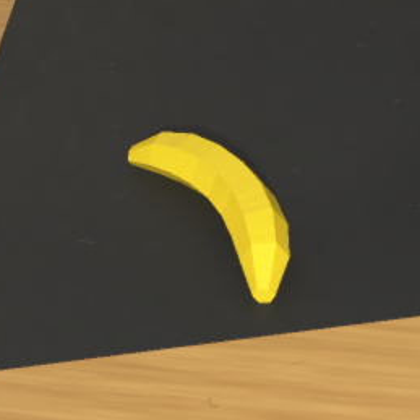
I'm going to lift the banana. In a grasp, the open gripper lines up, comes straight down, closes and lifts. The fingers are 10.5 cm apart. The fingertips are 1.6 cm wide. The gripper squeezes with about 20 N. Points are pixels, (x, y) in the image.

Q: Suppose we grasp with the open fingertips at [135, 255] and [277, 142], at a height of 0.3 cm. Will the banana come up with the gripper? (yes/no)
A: yes
